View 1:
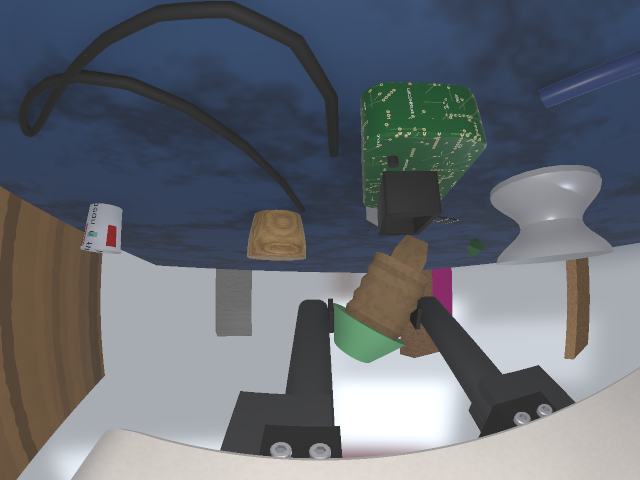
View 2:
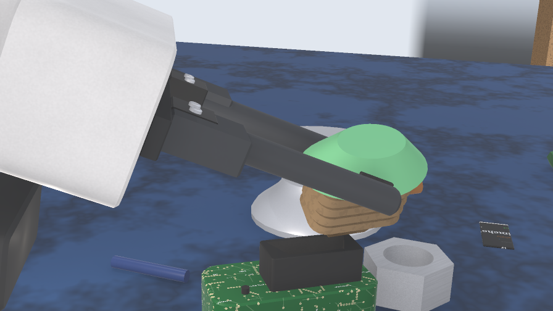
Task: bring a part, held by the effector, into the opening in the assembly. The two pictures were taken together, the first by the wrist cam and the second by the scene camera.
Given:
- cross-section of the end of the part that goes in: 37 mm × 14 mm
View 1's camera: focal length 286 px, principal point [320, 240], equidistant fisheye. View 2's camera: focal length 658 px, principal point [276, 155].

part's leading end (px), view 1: [412, 243]
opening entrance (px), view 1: [405, 226]
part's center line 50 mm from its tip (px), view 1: [360, 337]
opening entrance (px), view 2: [311, 244]
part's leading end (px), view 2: [343, 226]
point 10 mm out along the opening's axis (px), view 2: [312, 224]
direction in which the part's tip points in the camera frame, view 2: [-0.13, 0.68, 0.72]
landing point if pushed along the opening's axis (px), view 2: [342, 235]
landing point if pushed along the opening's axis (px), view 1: [412, 233]

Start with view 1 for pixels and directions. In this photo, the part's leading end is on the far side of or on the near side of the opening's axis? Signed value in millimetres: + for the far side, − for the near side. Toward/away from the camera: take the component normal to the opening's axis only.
19

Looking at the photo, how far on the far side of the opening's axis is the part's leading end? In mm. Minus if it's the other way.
19

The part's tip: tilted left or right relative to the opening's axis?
right

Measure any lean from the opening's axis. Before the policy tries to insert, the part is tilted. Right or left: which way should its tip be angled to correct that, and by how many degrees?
Left, 29 degrees
